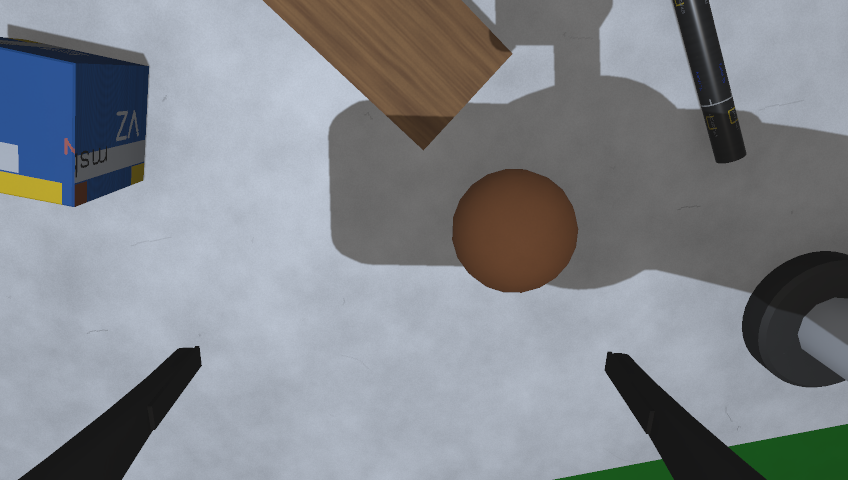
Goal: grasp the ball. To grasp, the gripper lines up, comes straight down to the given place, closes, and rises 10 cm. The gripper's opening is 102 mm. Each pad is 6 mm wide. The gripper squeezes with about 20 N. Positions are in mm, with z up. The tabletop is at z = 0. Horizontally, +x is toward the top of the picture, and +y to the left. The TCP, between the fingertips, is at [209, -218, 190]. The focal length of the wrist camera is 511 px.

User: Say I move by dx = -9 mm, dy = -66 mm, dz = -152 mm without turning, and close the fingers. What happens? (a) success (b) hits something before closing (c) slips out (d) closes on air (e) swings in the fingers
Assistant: a
